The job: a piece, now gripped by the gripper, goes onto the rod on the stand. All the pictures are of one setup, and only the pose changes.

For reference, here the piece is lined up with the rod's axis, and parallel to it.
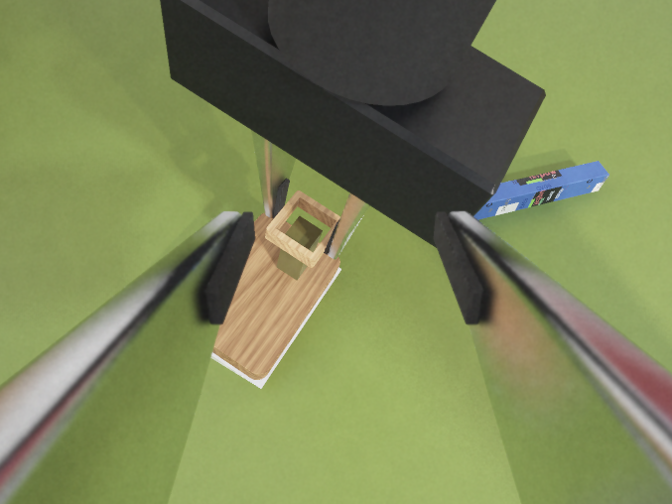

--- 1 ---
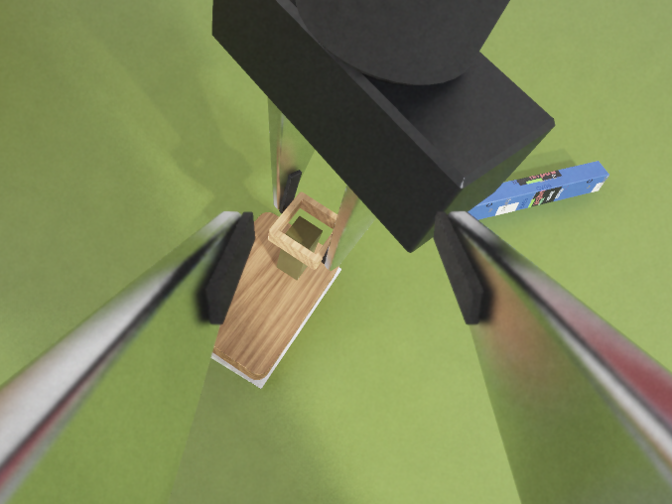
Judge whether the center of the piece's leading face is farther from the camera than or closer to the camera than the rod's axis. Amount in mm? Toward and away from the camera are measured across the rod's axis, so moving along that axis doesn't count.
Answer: Closer, 0.8 mm
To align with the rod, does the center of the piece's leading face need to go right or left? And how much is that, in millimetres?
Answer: Left, 1.8 mm
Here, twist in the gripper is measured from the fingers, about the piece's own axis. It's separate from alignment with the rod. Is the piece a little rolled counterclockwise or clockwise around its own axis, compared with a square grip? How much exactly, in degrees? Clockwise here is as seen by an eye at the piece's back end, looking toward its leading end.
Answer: Counterclockwise, 19°
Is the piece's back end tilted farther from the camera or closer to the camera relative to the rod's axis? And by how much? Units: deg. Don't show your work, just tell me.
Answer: 0°
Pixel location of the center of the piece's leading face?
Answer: (306,234)
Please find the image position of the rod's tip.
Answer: (303,232)

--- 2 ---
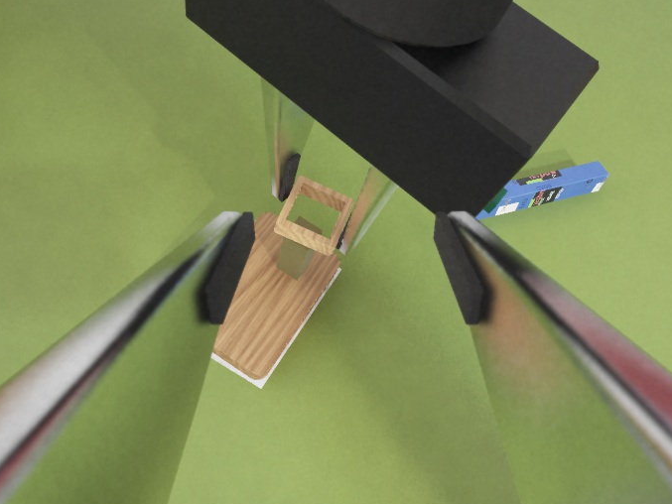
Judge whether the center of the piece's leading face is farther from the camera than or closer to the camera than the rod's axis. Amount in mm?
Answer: Closer, 2.3 mm
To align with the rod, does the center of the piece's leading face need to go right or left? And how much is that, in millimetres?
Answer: Left, 2.3 mm
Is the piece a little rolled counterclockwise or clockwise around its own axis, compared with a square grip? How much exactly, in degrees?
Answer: Counterclockwise, 20°
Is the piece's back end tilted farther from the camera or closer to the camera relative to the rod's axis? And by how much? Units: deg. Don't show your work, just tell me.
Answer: Farther, 1°
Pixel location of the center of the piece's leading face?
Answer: (312,220)
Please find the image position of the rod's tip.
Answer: (303,232)

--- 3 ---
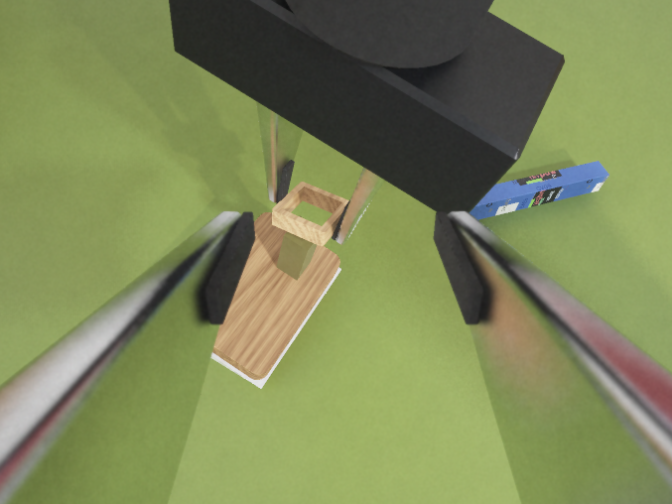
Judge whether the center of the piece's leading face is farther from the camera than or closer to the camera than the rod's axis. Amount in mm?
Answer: Farther, 4.1 mm
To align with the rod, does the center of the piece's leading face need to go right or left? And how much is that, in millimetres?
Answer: Left, 1.6 mm
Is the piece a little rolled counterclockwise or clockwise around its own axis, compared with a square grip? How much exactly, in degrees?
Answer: Clockwise, 2°
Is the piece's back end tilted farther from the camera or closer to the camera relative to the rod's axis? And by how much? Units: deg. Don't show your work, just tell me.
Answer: Farther, 19°
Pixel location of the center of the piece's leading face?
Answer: (310,220)
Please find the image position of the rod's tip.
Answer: (303,232)

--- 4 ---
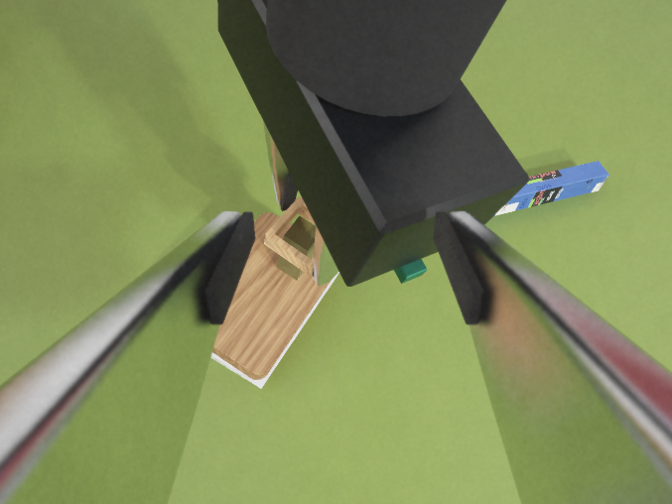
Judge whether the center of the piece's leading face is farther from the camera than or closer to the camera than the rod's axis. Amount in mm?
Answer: Closer, 5.5 mm
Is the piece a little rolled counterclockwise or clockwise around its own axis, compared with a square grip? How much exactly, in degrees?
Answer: Counterclockwise, 31°
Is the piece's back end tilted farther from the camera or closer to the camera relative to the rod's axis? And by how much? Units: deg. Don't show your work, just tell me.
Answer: Farther, 2°
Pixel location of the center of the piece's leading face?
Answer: (303,240)
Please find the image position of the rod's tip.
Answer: (303,232)

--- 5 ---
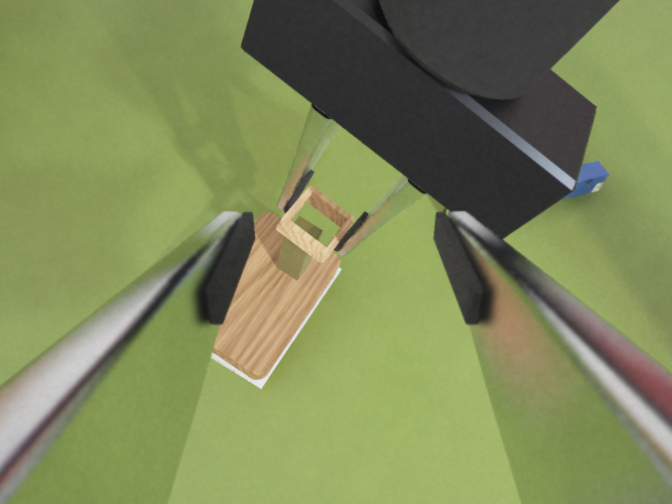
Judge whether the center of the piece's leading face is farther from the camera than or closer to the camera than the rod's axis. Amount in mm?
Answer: Farther, 2.5 mm
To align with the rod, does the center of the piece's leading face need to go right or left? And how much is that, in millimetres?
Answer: Left, 4.2 mm
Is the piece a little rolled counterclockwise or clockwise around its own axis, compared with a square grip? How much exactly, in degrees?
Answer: 0°
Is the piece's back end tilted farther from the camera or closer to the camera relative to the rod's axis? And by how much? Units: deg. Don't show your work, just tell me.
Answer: Farther, 5°
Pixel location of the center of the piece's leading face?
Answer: (312,228)
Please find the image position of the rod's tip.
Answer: (303,232)

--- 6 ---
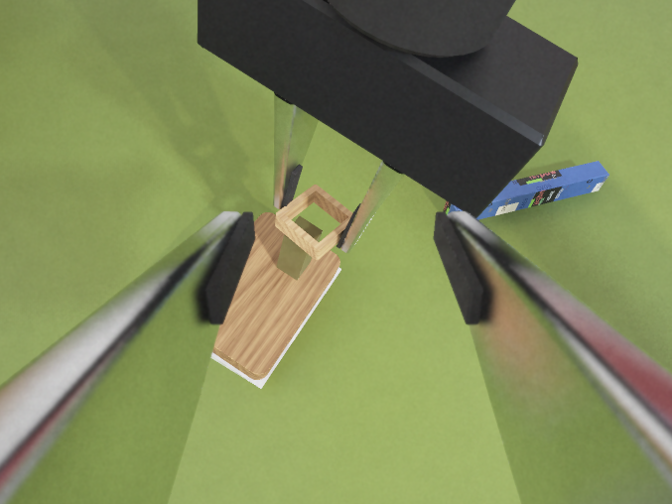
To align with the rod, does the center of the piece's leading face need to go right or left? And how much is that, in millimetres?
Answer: Left, 5.1 mm
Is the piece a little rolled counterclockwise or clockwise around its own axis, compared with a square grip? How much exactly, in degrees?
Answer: Clockwise, 12°
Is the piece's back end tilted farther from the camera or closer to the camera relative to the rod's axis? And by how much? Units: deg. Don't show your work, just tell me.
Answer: Farther, 6°
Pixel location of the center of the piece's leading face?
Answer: (314,226)
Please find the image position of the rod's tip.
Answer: (303,232)

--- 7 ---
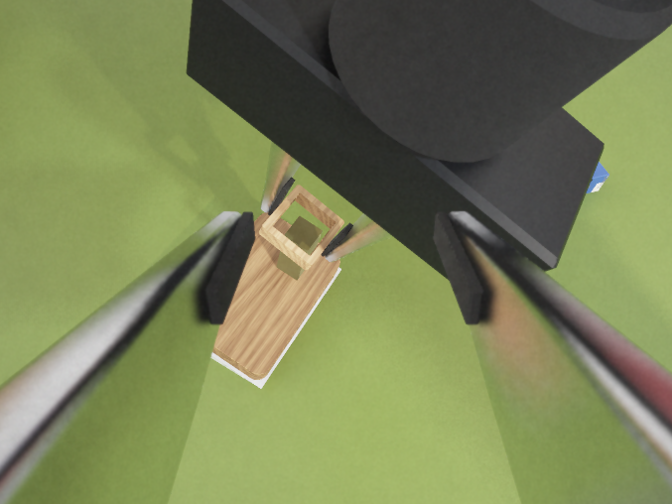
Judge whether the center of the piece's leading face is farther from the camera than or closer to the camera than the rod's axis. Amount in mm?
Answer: Closer, 7.7 mm
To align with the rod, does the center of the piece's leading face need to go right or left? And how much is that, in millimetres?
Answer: Right, 2.5 mm
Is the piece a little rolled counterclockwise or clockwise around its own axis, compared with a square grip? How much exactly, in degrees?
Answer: Clockwise, 1°
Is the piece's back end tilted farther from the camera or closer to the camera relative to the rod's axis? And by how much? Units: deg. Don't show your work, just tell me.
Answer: Closer, 5°
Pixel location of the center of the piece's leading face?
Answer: (299,230)
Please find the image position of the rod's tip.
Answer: (303,232)
